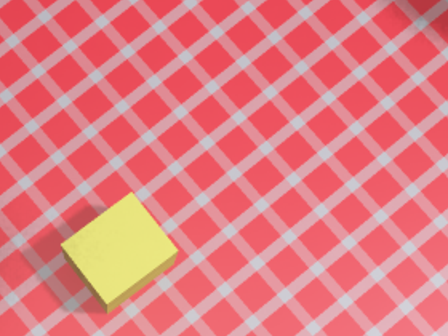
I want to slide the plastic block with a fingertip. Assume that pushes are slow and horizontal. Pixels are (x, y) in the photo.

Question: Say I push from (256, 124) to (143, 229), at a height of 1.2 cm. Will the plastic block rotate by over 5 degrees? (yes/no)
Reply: no
